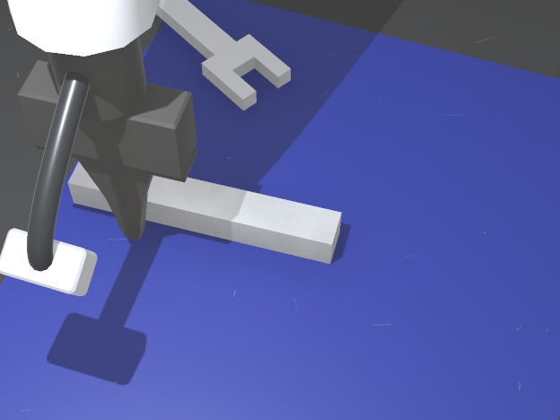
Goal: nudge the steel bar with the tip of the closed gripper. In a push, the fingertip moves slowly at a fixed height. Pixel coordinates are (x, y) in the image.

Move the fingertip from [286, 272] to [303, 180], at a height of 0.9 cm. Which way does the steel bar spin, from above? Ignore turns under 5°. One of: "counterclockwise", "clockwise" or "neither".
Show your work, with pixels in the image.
In the image, it goes mostly up.
The center of mass is at [203, 207].
The push's line passes right of the center of mass.
Pushing up, right of the center of mass, turns it counterclockwise.
Answer: counterclockwise
